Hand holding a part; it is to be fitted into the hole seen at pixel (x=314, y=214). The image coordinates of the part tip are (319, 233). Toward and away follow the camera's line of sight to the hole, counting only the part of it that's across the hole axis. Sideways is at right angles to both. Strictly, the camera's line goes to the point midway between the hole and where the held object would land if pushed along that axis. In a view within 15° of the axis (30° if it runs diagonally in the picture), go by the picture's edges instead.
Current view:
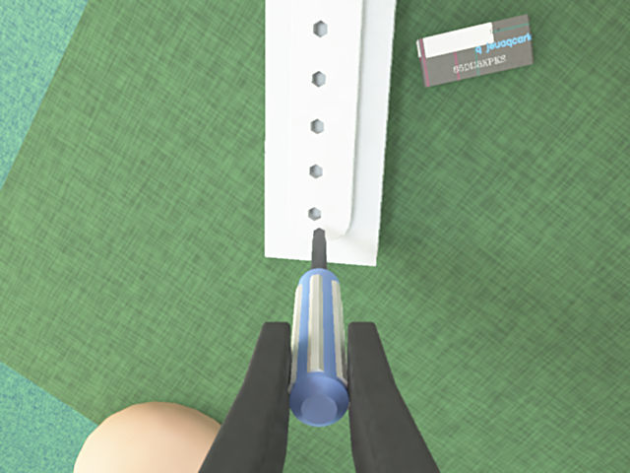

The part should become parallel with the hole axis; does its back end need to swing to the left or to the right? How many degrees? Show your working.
Tip at (319, 233)
50 mm back along its center line: (319, 278)
If it were straight, that would be at (298, 276)
The difference has a component of 18.8 px to the right
At about 2.72 px/mm, that's 18.8 / 2.72 = 6.9 mm
Its back end leans asin(6.9 / 50) = 8° that way, so its tip points to the left
Final answer: 8 degrees left

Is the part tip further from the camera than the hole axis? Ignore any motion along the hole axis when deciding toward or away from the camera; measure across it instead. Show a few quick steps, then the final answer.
Tip at (319, 233), hole at (314, 214)
Gap along the axis ≈ 7.7 mm
Pushed straight in, it lands at (321, 228)
Its miss has a component of 9.4 px further from the camera
Scale that way ≈ 2.04 px/mm
Offset = 9.4 / 2.04 = 4.6 mm
Final answer: Yes

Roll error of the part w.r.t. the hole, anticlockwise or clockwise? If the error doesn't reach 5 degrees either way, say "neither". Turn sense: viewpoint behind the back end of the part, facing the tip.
neither

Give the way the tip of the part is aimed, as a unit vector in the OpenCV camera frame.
[0.00, -0.34, 0.94]

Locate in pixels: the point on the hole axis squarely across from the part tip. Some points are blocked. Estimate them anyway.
(311, 219)
